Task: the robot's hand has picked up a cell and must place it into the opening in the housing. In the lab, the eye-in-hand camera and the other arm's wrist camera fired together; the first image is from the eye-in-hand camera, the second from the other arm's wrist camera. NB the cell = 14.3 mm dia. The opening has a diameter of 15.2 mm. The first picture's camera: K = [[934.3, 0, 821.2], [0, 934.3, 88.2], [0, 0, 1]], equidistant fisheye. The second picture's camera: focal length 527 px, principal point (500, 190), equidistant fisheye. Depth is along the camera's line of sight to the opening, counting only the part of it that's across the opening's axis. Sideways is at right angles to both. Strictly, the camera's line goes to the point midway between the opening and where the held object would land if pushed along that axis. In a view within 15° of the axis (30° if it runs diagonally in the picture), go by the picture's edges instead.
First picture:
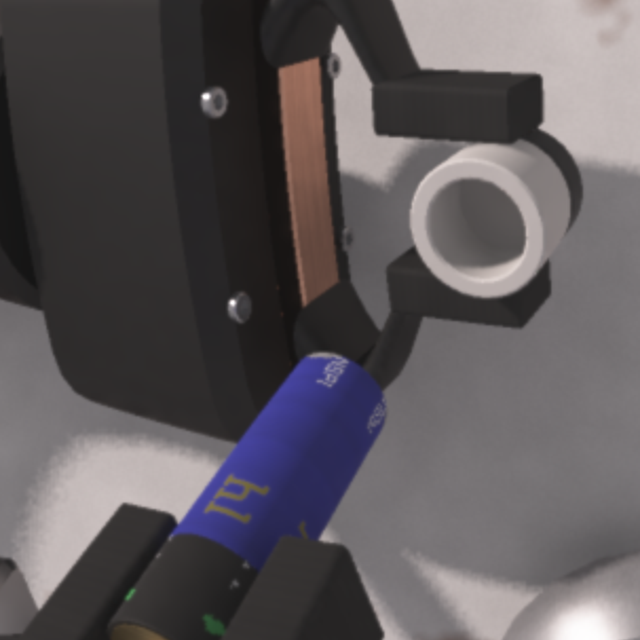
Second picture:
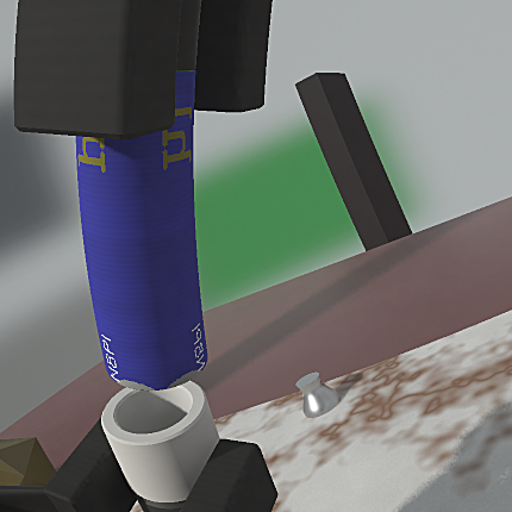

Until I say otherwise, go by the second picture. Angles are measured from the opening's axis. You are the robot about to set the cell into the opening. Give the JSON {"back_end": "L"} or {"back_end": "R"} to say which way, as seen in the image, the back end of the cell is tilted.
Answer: {"back_end": "R"}
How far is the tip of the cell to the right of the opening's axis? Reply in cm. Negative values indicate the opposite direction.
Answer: 0.30
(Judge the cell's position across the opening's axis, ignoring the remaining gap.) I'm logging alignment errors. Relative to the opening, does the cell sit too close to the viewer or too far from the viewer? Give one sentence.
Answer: It sits too close to the viewer.
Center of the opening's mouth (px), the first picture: (476, 230)
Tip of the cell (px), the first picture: (340, 395)
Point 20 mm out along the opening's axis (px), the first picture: (423, 282)
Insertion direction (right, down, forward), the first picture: [-0.01, -0.18, 0.98]
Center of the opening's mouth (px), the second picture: (152, 406)
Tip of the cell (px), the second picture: (156, 361)
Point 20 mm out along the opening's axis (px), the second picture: (121, 308)
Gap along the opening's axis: 2.08 cm
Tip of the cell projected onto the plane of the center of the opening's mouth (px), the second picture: (199, 477)
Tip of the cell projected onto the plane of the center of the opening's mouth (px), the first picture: (399, 332)
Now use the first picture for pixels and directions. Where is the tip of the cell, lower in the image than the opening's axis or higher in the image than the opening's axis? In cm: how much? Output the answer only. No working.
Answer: 0.25 cm lower
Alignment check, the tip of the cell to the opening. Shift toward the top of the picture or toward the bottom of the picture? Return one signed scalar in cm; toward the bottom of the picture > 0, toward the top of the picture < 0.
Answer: -0.25
